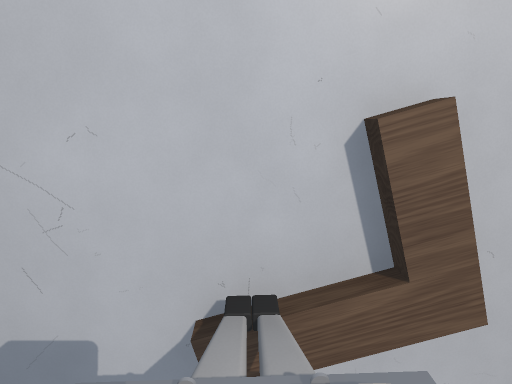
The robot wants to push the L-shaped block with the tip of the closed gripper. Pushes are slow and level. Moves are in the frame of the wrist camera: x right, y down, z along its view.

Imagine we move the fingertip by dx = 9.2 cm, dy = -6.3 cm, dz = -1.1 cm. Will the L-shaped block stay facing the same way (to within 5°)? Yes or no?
No
